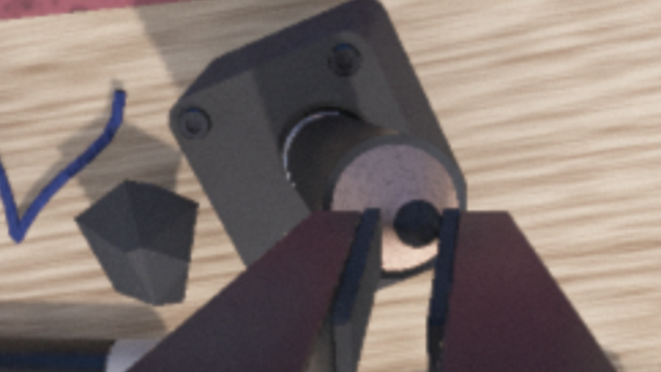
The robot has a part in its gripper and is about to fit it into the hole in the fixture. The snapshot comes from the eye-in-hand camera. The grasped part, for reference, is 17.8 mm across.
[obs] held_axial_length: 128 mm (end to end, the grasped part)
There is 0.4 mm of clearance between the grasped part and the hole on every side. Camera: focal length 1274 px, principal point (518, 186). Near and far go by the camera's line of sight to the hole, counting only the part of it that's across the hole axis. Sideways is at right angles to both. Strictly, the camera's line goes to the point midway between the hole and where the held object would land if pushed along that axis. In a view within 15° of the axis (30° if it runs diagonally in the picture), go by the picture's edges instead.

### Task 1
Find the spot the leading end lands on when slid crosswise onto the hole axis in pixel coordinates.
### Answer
(327, 157)
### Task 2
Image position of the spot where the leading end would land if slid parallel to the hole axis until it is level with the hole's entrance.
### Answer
(330, 151)
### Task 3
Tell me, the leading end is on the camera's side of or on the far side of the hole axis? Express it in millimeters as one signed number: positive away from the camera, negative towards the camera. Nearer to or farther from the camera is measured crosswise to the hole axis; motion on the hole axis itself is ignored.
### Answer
0
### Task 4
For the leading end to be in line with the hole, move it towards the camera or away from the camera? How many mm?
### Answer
0 mm
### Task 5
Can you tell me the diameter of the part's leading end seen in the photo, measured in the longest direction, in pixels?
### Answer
79
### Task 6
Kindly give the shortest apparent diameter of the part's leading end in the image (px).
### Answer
78
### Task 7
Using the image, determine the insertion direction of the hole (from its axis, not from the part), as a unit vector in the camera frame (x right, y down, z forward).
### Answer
[0.00, -0.35, 0.94]
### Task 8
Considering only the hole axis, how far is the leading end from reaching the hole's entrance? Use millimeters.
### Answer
4 mm
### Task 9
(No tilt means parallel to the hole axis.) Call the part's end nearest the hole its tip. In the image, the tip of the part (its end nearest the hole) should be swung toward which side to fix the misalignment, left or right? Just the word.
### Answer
right
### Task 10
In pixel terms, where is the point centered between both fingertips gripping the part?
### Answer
(413, 235)
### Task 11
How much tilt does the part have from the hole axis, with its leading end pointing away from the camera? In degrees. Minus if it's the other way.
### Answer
20
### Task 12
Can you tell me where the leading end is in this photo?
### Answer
(328, 157)
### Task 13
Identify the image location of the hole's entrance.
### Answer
(330, 151)
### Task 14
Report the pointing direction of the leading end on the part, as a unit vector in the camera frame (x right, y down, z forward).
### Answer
[-0.23, -0.08, 0.97]
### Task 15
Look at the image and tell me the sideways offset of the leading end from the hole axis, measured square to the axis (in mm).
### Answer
0
